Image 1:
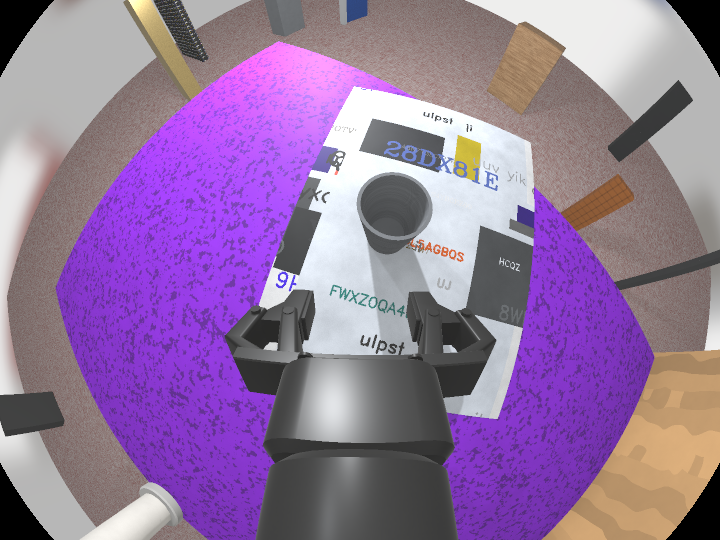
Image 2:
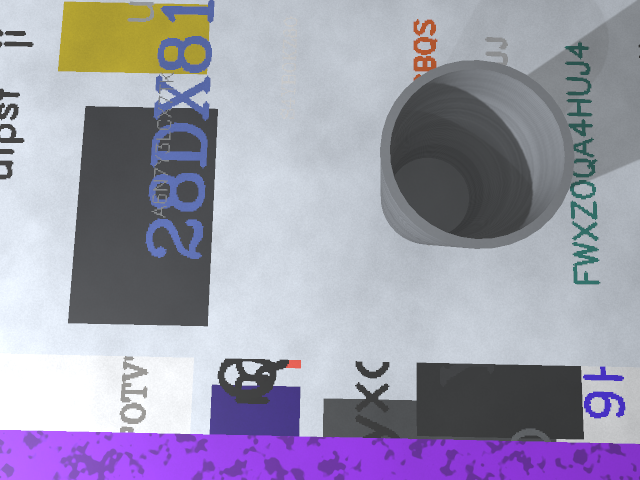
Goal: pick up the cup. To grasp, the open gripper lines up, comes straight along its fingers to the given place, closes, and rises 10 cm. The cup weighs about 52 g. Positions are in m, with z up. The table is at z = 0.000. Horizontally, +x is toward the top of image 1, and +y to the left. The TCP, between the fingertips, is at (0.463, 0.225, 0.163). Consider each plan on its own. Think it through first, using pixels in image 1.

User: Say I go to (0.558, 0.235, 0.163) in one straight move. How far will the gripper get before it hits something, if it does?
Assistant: Path of the gripper's tip: (361, 302) to (344, 145)
Height above the table: 0.163 m to 0.163 m
Nothing is in the way.
Answer: All the way

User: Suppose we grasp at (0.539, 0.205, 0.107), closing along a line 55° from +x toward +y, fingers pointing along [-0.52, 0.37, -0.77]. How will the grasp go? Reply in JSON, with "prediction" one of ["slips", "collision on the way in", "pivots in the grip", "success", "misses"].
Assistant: Open fingertips: (362, 195) and (411, 226)
Their height above the table: 0.107 m
Way in: clear.
Between the pads: nothing. They close 0.027 m short of it.
Answer: {"prediction": "misses"}

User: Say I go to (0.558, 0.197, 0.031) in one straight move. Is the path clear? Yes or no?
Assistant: Path of the gripper's tip: (361, 302) to (386, 224)
Height above the table: 0.163 m to 0.031 m
After 0.103 m, a finger hits the cup at (408, 238).
Answer: No
